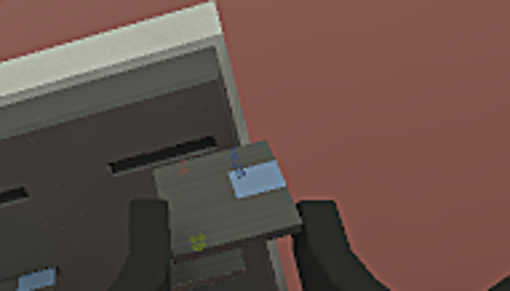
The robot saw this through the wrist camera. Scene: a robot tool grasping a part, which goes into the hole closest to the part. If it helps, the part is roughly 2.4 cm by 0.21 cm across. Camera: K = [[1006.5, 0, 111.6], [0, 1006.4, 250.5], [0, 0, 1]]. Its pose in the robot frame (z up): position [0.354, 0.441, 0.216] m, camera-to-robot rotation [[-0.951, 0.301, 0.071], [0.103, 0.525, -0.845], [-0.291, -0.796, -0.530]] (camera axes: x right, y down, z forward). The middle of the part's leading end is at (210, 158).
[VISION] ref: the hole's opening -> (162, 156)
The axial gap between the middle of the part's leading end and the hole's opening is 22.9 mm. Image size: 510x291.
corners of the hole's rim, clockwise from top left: (109, 165), (212, 137), (215, 147), (112, 175)
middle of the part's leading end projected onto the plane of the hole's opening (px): (201, 109)
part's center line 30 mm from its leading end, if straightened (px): (224, 237)
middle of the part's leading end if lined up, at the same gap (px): (167, 207)

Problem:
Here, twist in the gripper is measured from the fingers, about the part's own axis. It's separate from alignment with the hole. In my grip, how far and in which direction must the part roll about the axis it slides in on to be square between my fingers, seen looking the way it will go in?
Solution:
14° clockwise

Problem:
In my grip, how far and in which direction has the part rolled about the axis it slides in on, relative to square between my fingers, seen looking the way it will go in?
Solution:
14° counterclockwise

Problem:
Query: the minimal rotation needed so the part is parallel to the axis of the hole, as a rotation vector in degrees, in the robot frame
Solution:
[2, 0, -4]

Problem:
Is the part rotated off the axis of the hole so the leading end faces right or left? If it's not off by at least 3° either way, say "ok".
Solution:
left

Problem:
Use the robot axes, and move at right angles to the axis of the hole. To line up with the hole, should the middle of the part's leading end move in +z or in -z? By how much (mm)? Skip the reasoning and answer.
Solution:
-z, 8.8 mm

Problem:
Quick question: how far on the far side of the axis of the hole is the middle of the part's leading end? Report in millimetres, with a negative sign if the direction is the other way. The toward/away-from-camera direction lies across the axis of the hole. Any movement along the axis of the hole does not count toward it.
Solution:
-10.3

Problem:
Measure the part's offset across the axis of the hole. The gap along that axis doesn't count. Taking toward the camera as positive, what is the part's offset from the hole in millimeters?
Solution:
10.3 mm

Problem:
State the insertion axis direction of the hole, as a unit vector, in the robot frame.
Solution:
[-0.10, -0.99, 0.00]

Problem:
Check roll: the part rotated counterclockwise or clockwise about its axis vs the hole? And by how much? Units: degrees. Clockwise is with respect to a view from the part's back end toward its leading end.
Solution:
clockwise, 3°

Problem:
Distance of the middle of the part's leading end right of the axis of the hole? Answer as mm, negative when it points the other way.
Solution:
10.2

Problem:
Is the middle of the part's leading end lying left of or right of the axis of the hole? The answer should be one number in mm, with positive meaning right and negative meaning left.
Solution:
10.2

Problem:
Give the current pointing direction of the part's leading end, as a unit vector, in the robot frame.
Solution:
[-0.04, -1.00, 0.03]
